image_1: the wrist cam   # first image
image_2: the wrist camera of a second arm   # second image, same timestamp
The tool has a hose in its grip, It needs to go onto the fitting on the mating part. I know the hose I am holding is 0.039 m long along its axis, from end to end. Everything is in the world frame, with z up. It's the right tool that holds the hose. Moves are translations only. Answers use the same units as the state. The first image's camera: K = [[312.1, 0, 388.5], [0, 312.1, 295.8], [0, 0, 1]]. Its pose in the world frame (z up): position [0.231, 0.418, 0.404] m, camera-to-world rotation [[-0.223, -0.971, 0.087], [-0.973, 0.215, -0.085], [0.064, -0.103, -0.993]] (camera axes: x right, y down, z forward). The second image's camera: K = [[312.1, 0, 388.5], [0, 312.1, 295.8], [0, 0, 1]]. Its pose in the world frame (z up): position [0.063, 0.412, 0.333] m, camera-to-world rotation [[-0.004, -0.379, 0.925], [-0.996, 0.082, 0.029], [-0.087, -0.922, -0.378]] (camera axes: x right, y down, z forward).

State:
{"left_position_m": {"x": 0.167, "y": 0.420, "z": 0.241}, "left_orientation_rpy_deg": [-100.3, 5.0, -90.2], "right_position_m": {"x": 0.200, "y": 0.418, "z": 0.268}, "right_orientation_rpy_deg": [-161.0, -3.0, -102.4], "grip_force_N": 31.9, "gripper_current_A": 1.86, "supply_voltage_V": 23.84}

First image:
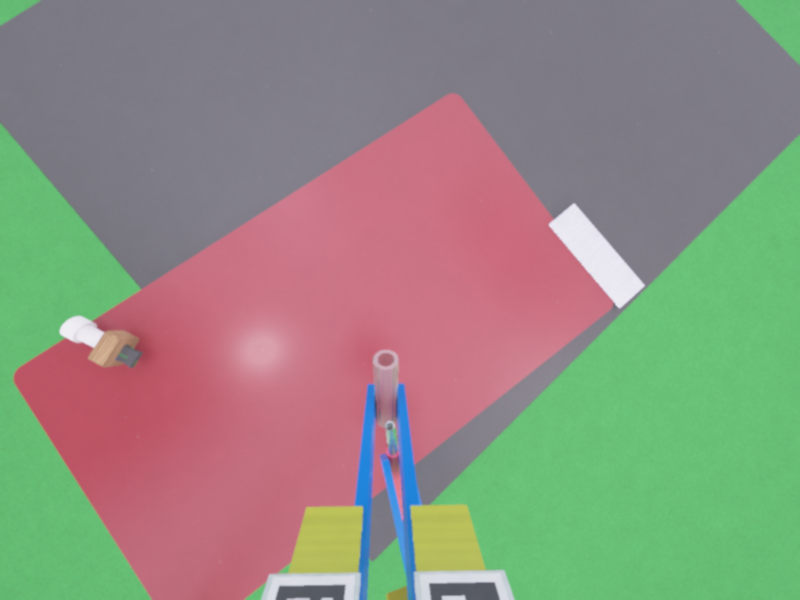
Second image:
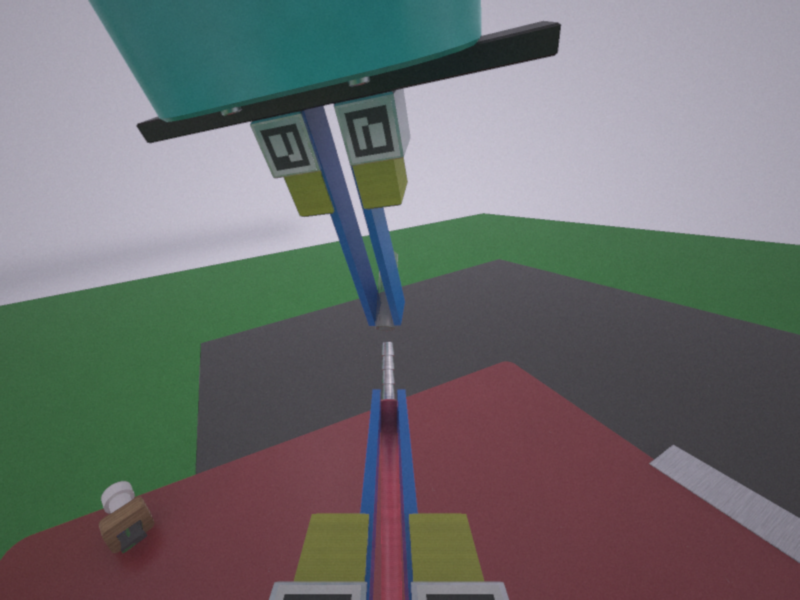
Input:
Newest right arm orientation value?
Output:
[-161.0, -3.0, -102.4]
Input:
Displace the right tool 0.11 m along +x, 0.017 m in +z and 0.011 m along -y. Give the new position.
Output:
{"x": 0.310, "y": 0.407, "z": 0.285}
